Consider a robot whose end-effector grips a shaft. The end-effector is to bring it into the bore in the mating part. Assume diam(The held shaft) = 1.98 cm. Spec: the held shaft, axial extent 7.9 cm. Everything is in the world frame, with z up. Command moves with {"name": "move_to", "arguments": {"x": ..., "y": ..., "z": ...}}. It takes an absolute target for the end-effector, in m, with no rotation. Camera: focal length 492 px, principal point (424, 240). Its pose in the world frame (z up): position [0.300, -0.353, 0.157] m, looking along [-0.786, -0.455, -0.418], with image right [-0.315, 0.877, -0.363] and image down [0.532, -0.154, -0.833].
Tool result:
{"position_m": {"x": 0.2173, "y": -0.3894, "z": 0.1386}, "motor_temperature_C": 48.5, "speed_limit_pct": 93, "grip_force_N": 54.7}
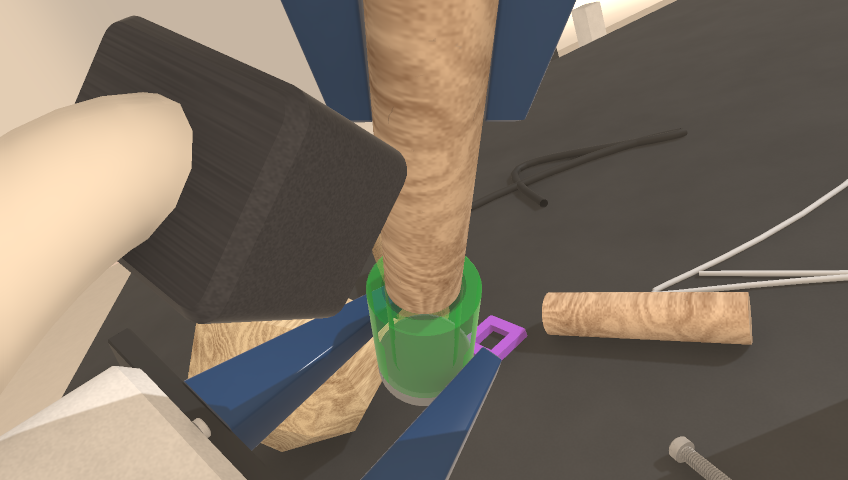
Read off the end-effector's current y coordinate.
-0.3894 m
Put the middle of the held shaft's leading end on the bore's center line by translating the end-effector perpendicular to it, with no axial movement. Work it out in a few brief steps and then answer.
Now at {"x": 0.2173, "y": -0.3894, "z": 0.1386}
Move by {"x": -0.0001, "y": 0.0001, "z": 0.0000}
x: 0.2173 - 0.0001 = 0.2172
y: -0.3894 + 0.0001 = -0.3893
z: 0.1386 + 0.0000 = 0.1386
Final answer: {"name": "move_to", "arguments": {"x": 0.2172, "y": -0.3893, "z": 0.1386}}
